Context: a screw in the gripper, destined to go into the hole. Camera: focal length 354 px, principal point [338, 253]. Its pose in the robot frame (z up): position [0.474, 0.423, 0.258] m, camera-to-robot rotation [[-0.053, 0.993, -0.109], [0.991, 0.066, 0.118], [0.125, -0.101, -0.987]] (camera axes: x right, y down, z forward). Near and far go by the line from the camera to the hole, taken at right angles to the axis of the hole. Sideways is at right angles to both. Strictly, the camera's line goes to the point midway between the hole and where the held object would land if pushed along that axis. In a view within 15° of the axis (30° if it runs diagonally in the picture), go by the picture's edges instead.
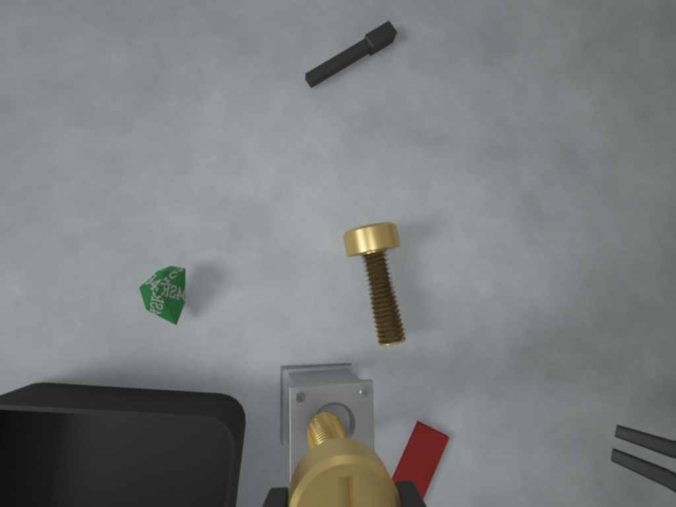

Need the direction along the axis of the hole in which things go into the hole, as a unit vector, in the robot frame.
[0.01, -0.11, -0.99]
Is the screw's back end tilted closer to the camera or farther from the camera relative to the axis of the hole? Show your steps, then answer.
Tip at [325, 430]
50 mm back along its center line: [335, 474]
If it were straight, that would be at [349, 476]
The difference has a component of 9.8 px closer to the camera
At about 2.4 px/mm, that's 9.8 / 2.4 = 4.1 mm
Its back end leans asin(4.1 / 50) = 5° that way, so its tip points farther from the camera
Answer: closer
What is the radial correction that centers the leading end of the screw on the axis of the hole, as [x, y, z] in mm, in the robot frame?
[-0.8, 5.7, -0.6]
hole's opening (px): [333, 425]
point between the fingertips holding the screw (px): [342, 498]
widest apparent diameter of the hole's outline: 40 px
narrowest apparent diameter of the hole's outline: 36 px
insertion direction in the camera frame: [-0.23, 0.10, 0.97]
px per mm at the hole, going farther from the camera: 1.8
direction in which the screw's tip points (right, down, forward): [-0.12, 0.13, 0.98]
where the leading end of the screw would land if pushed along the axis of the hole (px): [323, 427]
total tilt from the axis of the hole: 7°
